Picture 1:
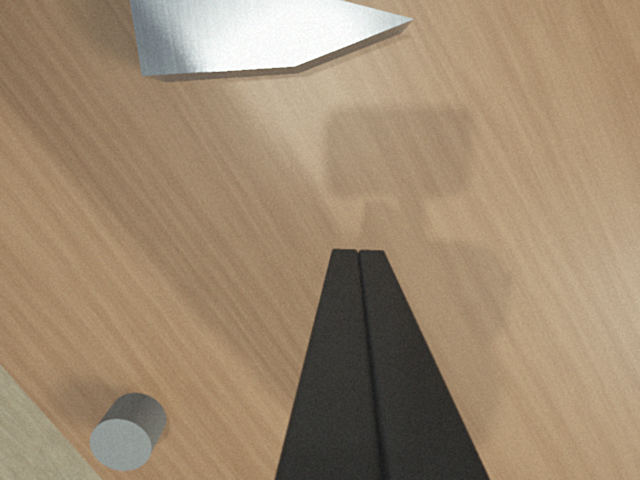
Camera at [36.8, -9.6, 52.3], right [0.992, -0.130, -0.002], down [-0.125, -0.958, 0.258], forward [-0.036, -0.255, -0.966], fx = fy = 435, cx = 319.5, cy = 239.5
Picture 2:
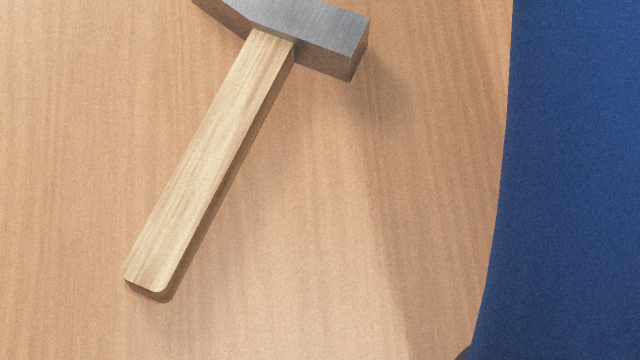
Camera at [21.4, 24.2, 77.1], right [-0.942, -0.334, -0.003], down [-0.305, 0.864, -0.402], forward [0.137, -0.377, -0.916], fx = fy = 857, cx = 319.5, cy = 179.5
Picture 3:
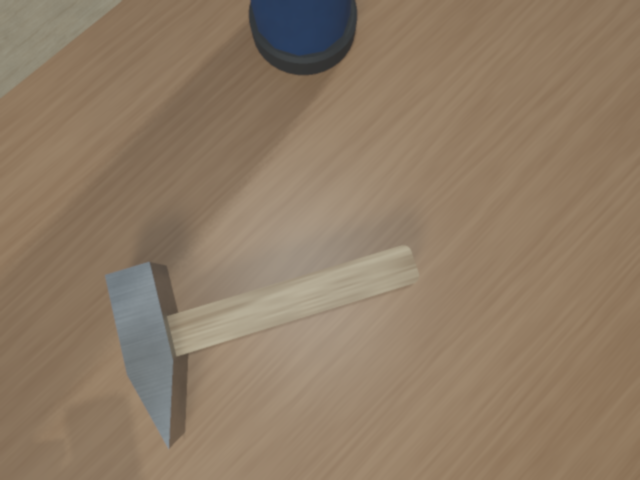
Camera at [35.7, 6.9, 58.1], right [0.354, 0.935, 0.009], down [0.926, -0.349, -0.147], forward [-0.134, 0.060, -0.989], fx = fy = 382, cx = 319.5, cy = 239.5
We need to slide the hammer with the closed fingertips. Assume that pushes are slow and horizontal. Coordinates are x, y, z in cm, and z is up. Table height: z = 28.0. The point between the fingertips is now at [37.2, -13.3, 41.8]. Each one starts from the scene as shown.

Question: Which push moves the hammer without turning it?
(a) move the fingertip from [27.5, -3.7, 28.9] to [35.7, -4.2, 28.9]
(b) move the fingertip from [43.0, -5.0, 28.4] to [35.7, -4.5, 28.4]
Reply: (a)

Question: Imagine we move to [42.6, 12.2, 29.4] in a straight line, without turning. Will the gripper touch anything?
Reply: No.

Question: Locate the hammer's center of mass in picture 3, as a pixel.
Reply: [166, 332]

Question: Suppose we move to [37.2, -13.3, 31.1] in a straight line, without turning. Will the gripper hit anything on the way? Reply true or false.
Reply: false

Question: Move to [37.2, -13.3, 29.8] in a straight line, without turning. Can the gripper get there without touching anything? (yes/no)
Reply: yes

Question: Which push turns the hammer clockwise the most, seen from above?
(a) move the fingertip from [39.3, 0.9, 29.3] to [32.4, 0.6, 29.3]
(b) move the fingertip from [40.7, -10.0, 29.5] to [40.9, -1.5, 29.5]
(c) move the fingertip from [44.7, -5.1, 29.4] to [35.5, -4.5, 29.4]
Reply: (c)

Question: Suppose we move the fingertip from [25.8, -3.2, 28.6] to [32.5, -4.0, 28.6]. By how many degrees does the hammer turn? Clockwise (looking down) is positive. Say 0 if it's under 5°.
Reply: 0
